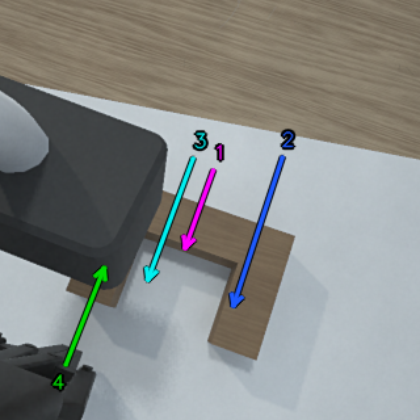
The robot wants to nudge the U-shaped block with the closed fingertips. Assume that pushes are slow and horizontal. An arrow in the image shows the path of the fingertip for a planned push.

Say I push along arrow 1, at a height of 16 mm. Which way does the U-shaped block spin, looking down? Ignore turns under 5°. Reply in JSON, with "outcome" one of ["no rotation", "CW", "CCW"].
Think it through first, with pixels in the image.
The push goes from (213, 170) to (185, 247).
In the image, it goes mostly down.
The center of mass is at (185, 255).
The push's line passes through the center of mass.
Pushing down, through the center of mass, slides it with almost no turn.
Answer: {"outcome": "no rotation"}
